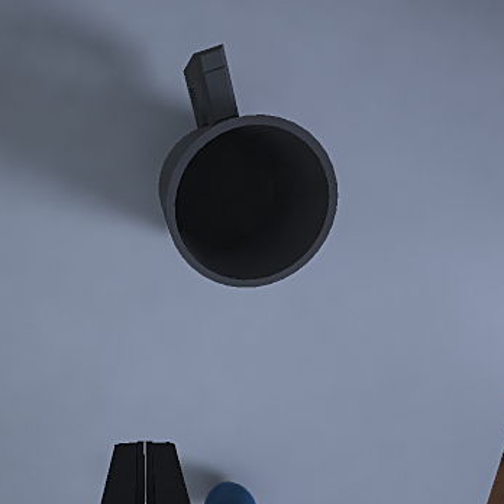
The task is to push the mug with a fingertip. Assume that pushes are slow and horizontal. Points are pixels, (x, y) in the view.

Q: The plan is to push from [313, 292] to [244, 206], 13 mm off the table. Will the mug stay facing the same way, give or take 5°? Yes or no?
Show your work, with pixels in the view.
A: In the view, it goes mostly up.
The center of mass is at [227, 181]. Projected to the push's height, it's at [220, 178].
The push's line passes through the center of mass.
Pushing up, through the center of mass, slides it with almost no turn.
Answer: Yes
